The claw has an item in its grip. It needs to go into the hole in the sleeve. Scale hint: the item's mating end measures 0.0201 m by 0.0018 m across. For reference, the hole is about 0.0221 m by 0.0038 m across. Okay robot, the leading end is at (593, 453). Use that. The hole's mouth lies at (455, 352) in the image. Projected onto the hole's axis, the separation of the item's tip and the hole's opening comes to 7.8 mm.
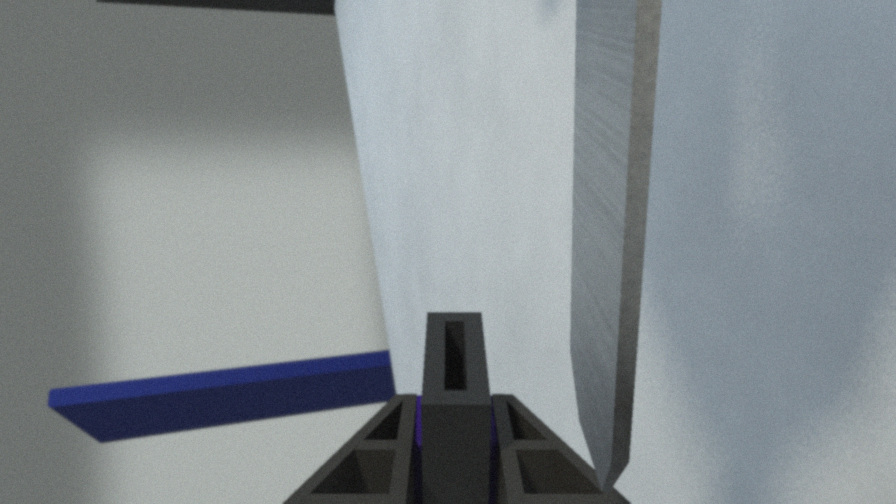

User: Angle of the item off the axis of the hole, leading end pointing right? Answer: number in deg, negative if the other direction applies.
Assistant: 4
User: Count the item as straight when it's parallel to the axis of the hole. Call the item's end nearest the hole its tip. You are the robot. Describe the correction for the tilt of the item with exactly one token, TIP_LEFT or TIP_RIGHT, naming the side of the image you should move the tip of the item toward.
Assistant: TIP_LEFT
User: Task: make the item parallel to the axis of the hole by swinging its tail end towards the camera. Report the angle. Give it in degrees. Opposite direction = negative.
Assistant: -1
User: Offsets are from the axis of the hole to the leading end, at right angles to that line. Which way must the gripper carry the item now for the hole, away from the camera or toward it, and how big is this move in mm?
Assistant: Away from the camera, 31.6 mm.
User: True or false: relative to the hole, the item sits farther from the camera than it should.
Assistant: False
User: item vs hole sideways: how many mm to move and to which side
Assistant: 20.1 mm, left
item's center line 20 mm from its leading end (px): (599, 304)
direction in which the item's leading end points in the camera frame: [0.07, 0.92, 0.40]
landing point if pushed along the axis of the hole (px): (587, 503)
